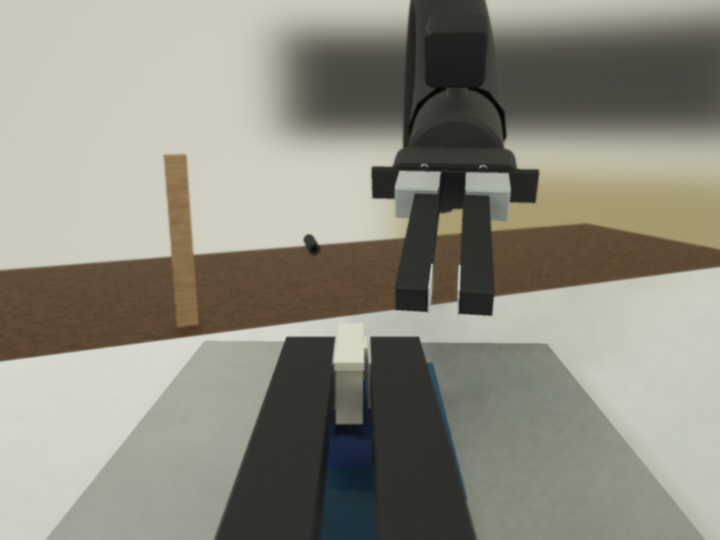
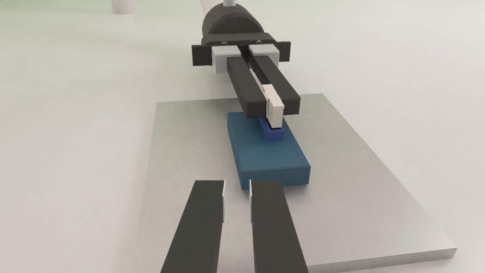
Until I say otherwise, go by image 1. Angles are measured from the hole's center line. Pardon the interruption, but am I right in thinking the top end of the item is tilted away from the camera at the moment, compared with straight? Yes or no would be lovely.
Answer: Yes
